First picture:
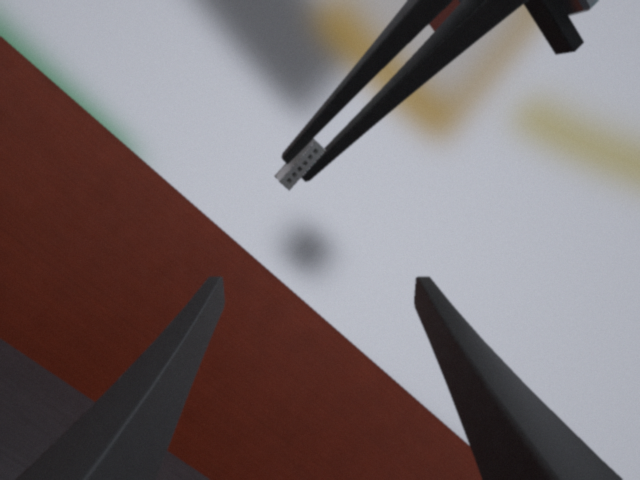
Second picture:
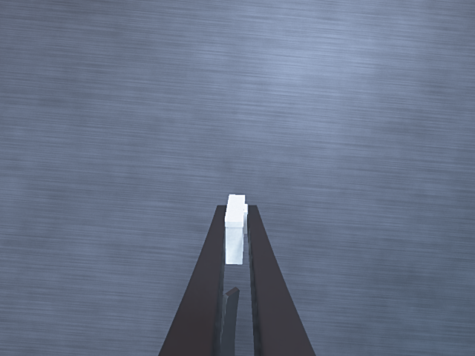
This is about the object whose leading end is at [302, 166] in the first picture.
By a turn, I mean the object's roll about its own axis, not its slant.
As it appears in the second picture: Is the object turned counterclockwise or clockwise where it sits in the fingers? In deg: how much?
3° clockwise
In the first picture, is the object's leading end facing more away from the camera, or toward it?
Toward
